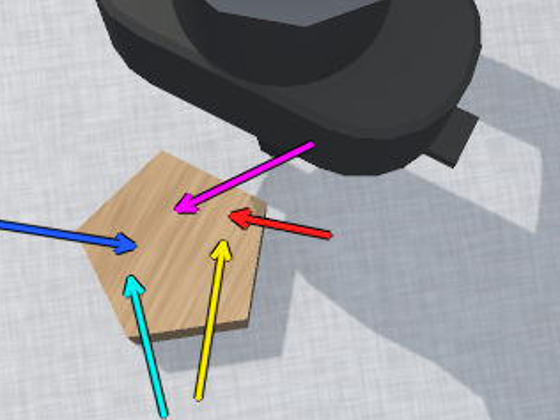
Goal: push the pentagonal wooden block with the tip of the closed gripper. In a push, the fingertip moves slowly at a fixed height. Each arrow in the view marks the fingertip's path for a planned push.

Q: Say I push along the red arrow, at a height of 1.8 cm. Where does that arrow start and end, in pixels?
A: From [328, 235] to [233, 216]

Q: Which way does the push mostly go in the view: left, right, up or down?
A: left

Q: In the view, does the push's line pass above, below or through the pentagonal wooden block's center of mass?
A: Above it

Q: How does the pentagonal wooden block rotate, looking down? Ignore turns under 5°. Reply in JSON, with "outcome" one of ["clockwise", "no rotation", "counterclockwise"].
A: {"outcome": "counterclockwise"}
